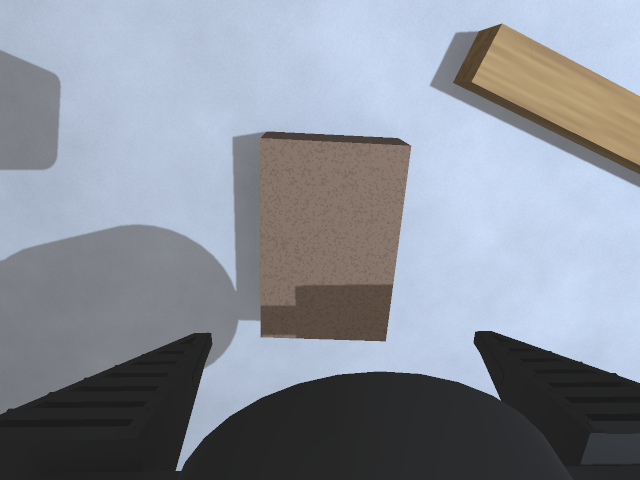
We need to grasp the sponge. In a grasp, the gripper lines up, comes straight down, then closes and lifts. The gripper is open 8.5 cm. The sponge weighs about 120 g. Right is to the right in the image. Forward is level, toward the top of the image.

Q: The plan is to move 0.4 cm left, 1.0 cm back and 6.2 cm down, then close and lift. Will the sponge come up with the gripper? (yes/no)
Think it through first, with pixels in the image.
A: Open fingertips: (235, 280) and (413, 279)
Their height above the table: 1.6 cm
Way in: clear.
The fingers overlap it by 1.0 cm from their tips.
Width at the pads: 5.9 cm
Once gripped, the pads press on it head-on.
Weight: about 120 g
Center of mass: (328, 239), 2.0 cm horizontally from the middle of where it's gripped
The pads can hold that.
Answer: yes
